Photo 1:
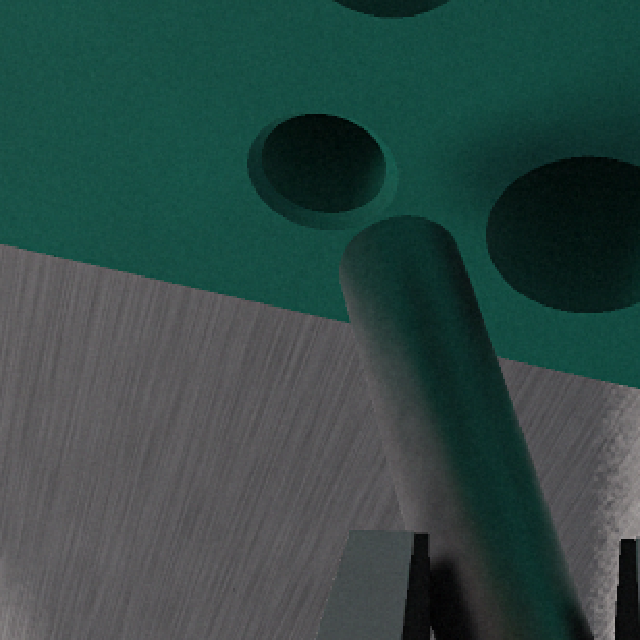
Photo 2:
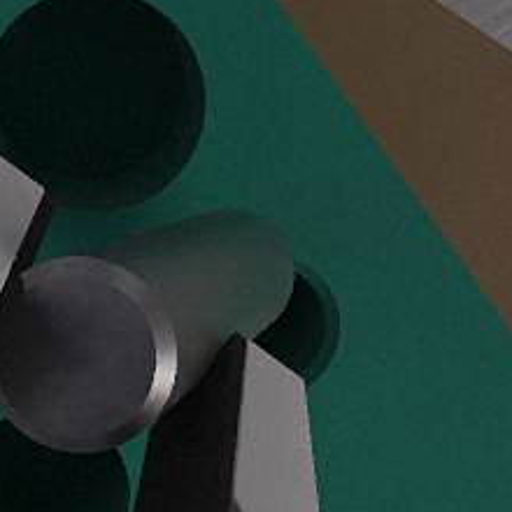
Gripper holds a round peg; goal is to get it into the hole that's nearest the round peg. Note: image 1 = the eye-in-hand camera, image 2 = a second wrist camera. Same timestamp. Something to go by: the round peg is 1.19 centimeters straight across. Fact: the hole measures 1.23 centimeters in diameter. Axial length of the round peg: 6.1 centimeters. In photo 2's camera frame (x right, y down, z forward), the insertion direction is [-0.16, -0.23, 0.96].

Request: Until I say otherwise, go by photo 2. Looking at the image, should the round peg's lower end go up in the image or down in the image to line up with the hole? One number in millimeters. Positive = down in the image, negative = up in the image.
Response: 7.2
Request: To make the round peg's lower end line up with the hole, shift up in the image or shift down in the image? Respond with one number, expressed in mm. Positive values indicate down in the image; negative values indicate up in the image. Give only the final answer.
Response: 7.2
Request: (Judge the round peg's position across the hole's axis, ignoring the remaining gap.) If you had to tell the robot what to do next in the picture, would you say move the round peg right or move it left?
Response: I'd say move it right.
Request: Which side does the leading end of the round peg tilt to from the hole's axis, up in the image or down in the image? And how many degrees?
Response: 5.5° down
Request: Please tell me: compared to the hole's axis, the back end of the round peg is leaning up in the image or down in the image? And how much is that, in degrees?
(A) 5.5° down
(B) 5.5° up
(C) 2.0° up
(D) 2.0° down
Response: B
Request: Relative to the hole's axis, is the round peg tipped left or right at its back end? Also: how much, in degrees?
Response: 14.6° left
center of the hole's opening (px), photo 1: (323, 172)
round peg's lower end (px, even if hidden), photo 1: (398, 260)
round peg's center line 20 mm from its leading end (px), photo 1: (440, 397)
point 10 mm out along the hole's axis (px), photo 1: (312, 242)
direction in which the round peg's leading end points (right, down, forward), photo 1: [-0.25, -0.74, 0.63]
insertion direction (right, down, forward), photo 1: [0.01, -0.81, 0.59]
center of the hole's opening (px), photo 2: (266, 328)
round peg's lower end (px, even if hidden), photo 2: (231, 272)
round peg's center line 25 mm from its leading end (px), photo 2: (183, 298)
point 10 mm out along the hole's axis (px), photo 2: (279, 350)
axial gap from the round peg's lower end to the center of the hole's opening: 8.9 mm
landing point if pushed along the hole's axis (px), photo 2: (221, 256)
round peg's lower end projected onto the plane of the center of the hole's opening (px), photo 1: (404, 199)
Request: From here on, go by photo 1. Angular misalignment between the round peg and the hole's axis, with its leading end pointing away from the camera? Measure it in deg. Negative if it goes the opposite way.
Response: 7.2
